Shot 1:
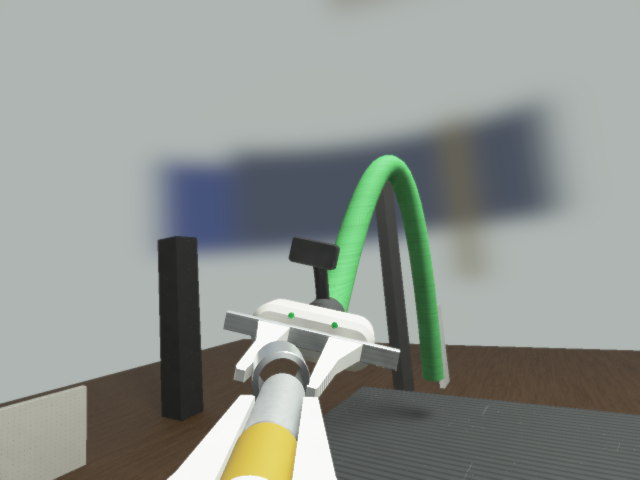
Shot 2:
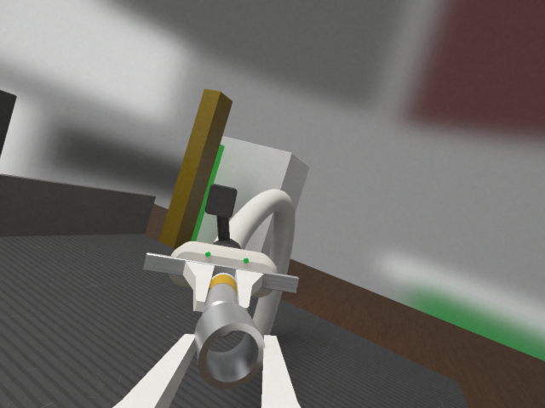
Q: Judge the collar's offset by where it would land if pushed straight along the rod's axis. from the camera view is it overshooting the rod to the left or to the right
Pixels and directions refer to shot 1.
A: to the left
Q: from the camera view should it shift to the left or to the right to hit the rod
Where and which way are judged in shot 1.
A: to the right
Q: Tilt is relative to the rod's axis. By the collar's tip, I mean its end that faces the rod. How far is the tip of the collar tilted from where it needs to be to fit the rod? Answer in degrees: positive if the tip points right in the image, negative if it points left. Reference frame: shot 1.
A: +10°
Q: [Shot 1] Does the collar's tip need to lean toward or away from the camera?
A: It needs to lean away from the camera.
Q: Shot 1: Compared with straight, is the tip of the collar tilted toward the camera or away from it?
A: The tip is tilted 6° toward the camera.
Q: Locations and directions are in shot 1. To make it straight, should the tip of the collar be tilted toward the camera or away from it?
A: The tip should be tilted 6° away from the camera.
